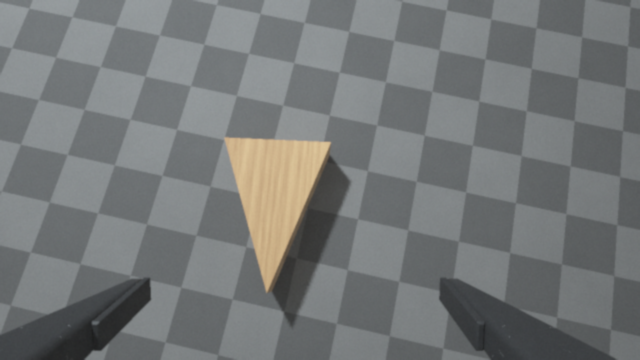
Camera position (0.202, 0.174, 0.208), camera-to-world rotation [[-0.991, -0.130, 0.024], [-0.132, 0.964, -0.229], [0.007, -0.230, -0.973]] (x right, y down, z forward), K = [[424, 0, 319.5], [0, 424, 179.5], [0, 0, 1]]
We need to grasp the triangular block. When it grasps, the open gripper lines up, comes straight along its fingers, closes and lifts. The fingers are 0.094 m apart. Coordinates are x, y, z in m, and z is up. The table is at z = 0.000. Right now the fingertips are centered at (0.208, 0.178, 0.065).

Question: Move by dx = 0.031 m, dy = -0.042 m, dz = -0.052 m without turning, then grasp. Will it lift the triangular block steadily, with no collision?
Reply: Yes.

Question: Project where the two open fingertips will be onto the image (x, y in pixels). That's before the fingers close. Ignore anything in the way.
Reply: (148, 185) and (348, 185)
